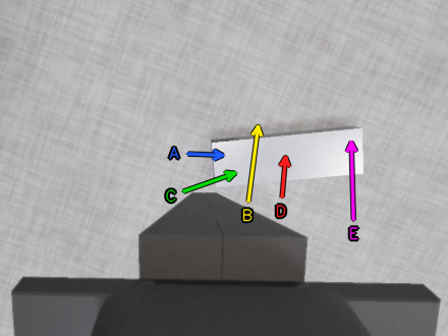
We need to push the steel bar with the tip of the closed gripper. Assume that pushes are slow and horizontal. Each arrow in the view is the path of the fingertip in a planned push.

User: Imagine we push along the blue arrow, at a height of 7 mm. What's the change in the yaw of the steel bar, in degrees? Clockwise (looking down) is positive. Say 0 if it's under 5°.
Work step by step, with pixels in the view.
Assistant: The push goes from (188, 153) to (222, 155).
In the view, it goes mostly right.
The center of mass is at (285, 156).
The push's line passes through the center of mass.
Pushing right, through the center of mass, slides it with almost no turn.
Answer: 0
